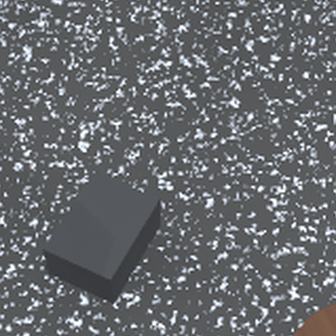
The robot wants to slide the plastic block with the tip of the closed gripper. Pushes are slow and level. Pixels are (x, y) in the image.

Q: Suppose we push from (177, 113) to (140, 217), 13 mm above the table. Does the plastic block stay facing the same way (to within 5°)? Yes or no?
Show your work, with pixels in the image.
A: In the image, it goes mostly down.
The center of mass is at (104, 236).
The push's line passes right of the center of mass.
Pushing down, right of the center of mass, turns it clockwise.
Answer: No
